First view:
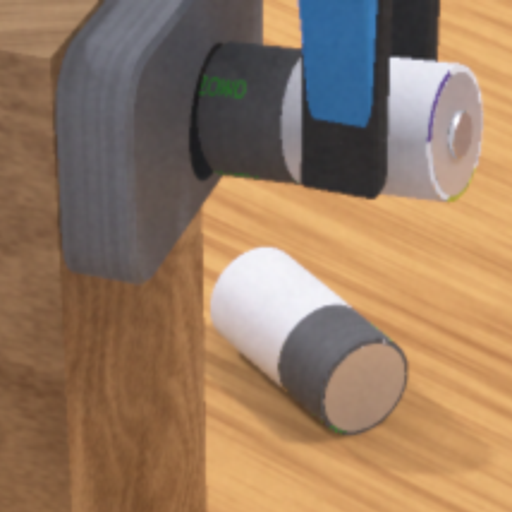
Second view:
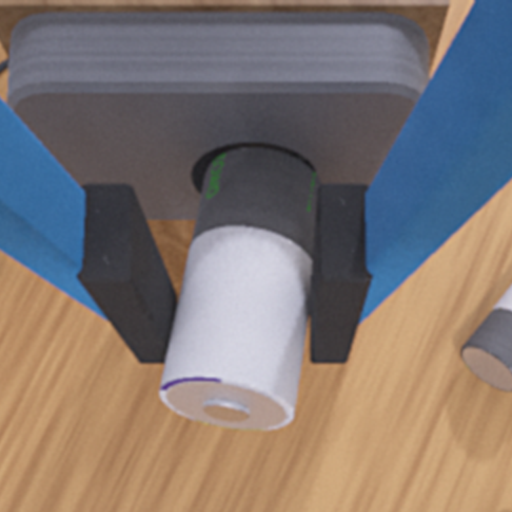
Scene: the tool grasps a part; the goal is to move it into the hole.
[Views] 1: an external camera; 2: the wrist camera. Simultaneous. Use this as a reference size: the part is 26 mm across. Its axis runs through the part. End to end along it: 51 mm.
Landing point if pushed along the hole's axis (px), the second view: (265, 180)
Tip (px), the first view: (227, 108)
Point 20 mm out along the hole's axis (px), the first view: (308, 129)
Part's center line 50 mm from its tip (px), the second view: (226, 407)
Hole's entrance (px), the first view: (211, 112)
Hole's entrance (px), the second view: (254, 180)
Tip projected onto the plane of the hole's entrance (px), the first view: (215, 106)
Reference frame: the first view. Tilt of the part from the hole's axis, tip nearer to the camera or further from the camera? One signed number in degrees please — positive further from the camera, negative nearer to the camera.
+11
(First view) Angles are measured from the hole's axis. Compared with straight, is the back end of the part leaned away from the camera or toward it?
Toward the camera
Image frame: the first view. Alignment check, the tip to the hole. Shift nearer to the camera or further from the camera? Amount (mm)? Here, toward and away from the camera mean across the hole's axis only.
Nearer, 2 mm
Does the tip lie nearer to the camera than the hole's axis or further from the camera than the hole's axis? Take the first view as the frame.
Further
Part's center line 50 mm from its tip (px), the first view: (457, 134)
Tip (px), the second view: (265, 191)
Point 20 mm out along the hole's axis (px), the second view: (253, 268)
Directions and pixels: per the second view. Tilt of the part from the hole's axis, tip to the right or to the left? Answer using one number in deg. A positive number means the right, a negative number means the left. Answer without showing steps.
+8
